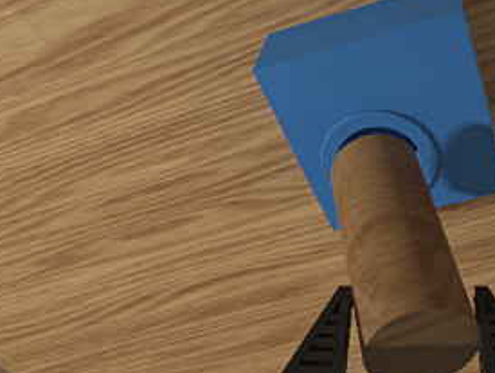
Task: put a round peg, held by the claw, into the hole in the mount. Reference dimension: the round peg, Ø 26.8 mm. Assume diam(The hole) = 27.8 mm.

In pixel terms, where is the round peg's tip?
x=375, y=171

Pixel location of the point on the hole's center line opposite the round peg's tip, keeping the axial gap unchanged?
x=376, y=191

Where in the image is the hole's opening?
x=378, y=163

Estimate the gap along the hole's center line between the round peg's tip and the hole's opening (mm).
15.5

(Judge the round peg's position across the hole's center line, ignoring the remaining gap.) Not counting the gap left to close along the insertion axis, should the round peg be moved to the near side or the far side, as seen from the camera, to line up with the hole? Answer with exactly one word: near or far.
far

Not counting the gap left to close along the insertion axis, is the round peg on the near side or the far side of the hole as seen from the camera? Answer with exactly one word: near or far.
near

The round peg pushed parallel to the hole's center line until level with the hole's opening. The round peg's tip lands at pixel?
x=377, y=143

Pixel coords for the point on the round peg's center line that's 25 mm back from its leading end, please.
x=389, y=225

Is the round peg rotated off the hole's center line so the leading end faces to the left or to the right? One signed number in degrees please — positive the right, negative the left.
-11.7

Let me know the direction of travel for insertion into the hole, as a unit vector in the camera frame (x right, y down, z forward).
[0.00, -0.63, 0.78]

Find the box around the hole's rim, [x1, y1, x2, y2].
[336, 127, 420, 196]

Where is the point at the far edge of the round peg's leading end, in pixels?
x=372, y=206

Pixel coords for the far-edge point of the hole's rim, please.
x=376, y=196
